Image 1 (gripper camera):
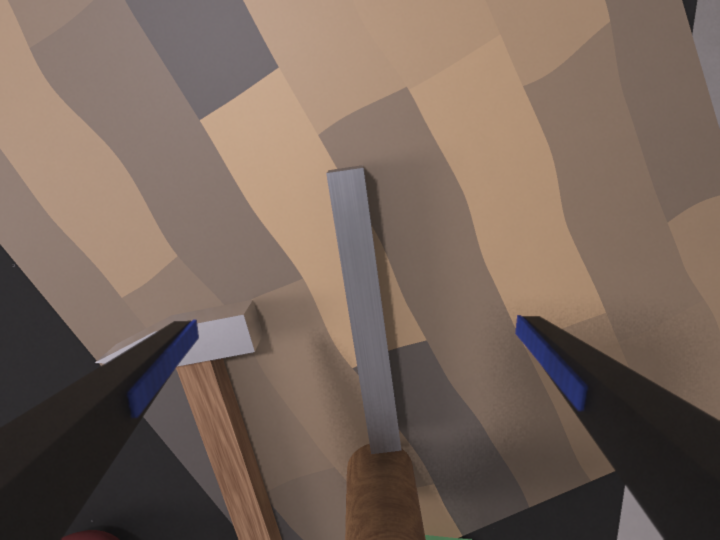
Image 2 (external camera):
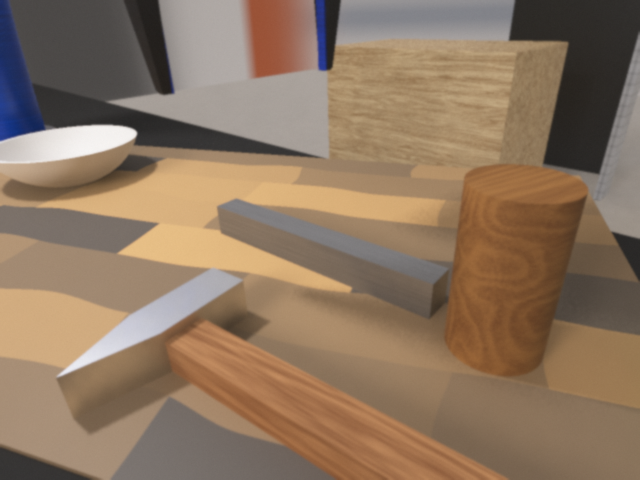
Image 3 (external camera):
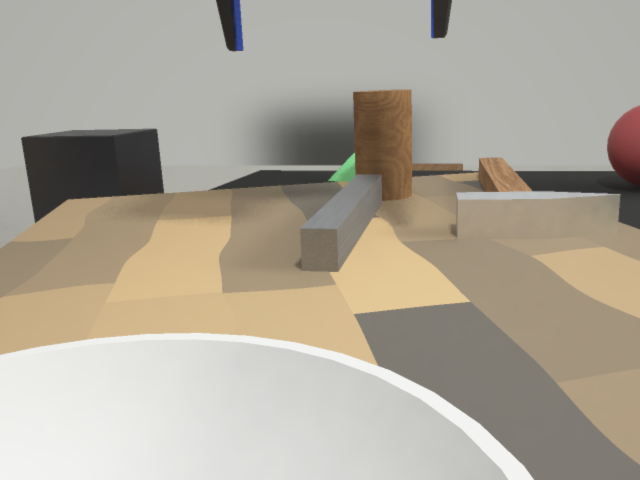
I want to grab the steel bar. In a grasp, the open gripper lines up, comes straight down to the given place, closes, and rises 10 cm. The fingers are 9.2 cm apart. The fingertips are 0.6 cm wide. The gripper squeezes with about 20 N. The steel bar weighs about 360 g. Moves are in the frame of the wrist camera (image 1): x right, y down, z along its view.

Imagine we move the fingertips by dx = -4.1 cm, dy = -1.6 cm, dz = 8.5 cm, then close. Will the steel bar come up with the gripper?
No

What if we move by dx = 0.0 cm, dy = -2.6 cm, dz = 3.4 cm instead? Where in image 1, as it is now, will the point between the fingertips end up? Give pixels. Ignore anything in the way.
[358, 243]

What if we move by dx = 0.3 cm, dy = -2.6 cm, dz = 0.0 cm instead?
[367, 236]
